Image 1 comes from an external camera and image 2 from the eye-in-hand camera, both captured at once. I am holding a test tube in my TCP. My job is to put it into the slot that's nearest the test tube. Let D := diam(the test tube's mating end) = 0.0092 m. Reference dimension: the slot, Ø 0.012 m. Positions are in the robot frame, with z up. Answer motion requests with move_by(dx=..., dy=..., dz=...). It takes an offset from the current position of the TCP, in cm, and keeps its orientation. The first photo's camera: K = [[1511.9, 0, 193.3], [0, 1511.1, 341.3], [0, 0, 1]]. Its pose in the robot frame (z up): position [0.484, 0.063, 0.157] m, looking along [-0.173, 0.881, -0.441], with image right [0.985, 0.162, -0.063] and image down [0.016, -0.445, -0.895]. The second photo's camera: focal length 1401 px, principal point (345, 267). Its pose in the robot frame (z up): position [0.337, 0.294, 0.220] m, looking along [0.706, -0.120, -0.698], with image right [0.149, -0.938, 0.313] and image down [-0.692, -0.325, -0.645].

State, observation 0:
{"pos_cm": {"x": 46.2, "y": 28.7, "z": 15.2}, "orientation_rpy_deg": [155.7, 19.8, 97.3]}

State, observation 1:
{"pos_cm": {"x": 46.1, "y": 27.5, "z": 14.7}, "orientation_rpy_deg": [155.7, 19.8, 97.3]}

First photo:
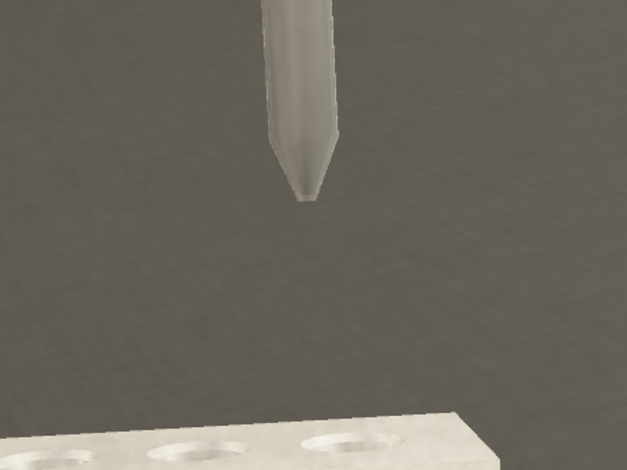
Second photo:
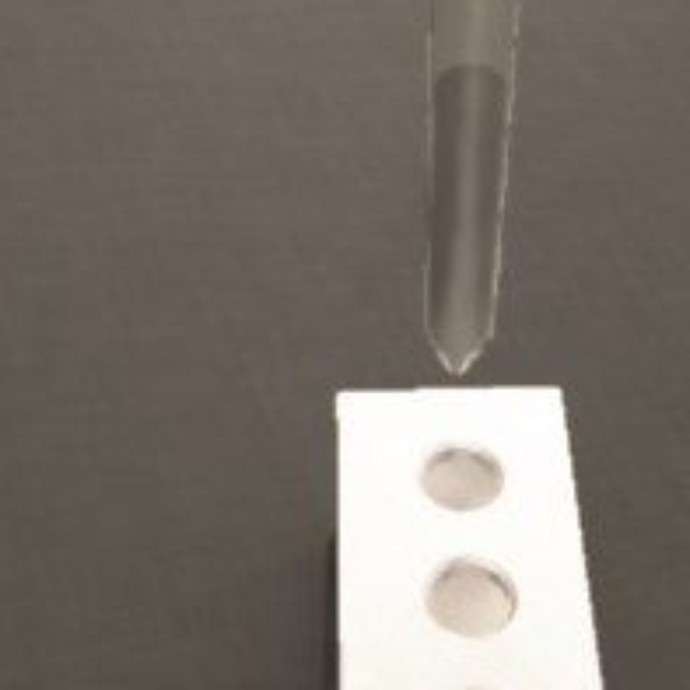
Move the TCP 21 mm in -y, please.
move_by(dx=0.0, dy=-2.1, dz=0.0)
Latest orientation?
[155.7, 19.8, 97.3]
